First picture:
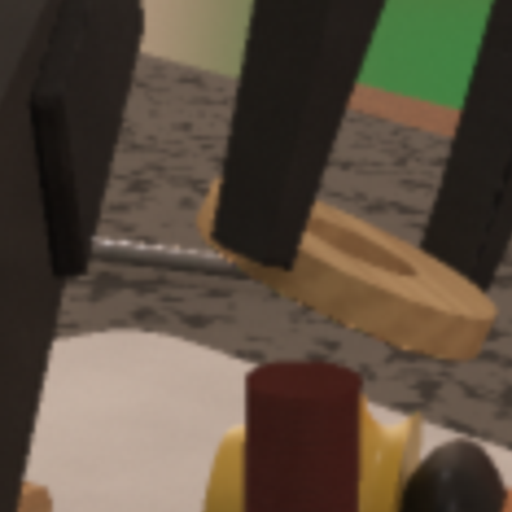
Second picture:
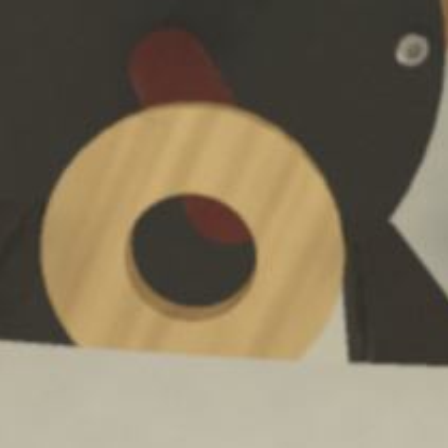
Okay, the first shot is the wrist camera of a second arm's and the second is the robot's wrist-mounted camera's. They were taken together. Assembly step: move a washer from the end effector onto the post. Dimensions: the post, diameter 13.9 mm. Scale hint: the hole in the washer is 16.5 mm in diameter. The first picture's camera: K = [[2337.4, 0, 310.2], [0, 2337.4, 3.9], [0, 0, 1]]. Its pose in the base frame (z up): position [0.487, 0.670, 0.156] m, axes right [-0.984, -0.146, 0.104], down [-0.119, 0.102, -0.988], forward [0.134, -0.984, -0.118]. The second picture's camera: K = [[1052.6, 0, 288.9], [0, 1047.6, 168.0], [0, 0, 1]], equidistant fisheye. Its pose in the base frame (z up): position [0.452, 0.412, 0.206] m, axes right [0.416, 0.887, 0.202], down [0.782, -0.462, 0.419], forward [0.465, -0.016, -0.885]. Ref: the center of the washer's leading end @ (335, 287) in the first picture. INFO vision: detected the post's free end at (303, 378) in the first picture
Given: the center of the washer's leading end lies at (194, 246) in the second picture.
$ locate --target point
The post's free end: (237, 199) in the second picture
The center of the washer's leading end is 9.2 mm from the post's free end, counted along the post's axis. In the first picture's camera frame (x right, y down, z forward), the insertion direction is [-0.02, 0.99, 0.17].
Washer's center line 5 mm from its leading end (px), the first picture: (353, 250)
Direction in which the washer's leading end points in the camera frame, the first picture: [-0.42, 0.90, 0.09]
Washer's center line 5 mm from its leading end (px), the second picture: (191, 257)
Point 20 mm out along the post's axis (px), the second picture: (277, 277)
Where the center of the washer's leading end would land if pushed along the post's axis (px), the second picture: (180, 212)
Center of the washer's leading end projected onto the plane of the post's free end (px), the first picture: (334, 360)
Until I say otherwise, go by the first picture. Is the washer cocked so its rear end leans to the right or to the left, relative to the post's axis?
Right
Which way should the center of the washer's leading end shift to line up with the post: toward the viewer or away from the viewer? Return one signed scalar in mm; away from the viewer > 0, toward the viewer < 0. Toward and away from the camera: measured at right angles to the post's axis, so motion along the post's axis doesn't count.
-7.1
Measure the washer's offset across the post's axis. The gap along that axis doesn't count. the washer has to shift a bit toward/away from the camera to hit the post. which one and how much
toward, 7.1 mm
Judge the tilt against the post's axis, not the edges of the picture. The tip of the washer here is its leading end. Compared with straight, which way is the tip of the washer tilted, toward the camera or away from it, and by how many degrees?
Toward the camera, 4°
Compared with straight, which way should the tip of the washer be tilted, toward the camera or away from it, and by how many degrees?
Away from the camera, 4°
